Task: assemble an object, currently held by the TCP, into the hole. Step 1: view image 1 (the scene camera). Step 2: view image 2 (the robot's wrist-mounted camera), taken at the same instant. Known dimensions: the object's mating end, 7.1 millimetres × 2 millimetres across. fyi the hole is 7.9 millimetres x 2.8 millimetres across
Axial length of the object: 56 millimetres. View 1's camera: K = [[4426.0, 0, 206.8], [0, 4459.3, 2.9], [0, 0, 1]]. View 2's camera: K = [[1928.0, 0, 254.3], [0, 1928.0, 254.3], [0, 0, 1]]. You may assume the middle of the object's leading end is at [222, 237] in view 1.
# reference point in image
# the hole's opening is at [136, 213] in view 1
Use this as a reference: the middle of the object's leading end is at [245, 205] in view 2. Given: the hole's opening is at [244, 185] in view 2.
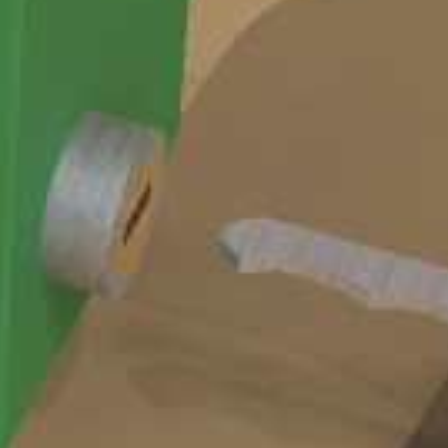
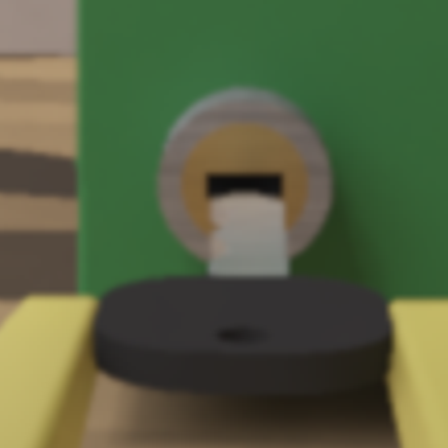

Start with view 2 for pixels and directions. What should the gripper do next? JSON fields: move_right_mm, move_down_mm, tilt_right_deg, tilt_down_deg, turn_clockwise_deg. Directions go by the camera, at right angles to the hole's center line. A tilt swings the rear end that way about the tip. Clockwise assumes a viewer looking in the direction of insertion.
{"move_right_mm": -0.1, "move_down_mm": -0.1, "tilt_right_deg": 0, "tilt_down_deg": 0, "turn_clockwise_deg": 0}
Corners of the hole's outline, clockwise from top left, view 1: [150, 179], [148, 200], [123, 247], [124, 227]
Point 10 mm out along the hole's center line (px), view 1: [228, 239]
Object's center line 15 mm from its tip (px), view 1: [361, 276]
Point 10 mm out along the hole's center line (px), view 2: [244, 206]
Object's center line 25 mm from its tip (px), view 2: [244, 266]
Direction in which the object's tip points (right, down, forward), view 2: [0.00, -0.23, 0.97]
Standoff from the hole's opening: 9 mm
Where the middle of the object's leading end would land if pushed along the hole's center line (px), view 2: [245, 186]
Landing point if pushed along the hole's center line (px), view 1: [137, 214]
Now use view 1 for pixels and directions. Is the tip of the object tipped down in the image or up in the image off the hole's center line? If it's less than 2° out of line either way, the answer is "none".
none
